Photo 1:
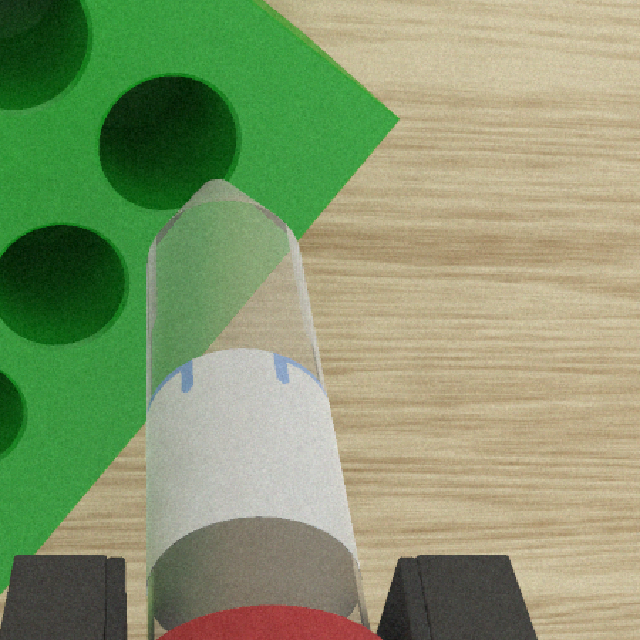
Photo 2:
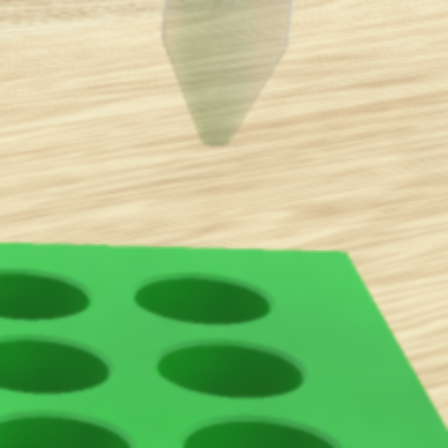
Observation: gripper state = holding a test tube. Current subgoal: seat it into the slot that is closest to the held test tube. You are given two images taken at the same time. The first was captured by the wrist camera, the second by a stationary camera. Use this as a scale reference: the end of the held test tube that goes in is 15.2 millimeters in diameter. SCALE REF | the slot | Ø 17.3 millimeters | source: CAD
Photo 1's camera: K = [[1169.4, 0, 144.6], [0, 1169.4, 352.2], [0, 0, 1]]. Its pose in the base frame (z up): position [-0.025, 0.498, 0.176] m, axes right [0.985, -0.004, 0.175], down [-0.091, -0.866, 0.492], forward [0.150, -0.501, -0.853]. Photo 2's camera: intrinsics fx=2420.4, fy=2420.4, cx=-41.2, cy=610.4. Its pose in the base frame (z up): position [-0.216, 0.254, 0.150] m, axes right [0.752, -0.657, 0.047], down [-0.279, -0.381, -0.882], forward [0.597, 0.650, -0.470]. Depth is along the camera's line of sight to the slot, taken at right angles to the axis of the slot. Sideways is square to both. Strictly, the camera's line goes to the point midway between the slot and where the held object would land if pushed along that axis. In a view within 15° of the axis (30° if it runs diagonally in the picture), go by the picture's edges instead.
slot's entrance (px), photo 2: (202, 298)
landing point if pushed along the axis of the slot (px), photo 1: (179, 132)

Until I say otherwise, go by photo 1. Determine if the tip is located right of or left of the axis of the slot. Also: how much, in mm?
right, 2.0 mm

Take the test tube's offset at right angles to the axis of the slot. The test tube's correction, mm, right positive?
-2.0 mm
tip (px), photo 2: (215, 139)
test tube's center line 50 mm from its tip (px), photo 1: (249, 546)
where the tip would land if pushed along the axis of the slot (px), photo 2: (200, 292)
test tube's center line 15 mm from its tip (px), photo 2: (225, 28)

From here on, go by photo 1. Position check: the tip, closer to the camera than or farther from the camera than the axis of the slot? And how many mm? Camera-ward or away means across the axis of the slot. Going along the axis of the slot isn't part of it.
closer, 0.8 mm
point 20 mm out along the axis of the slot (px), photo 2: (217, 144)
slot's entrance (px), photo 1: (168, 146)

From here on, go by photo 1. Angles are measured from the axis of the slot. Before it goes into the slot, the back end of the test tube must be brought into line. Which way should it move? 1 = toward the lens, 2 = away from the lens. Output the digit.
1
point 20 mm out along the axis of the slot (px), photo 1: (204, 209)
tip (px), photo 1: (217, 194)

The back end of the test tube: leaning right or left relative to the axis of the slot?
left

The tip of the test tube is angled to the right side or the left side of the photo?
It is angled to the right side.

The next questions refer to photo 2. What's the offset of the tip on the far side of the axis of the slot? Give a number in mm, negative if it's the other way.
2.1

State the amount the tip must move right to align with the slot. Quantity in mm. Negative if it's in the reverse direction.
0.4
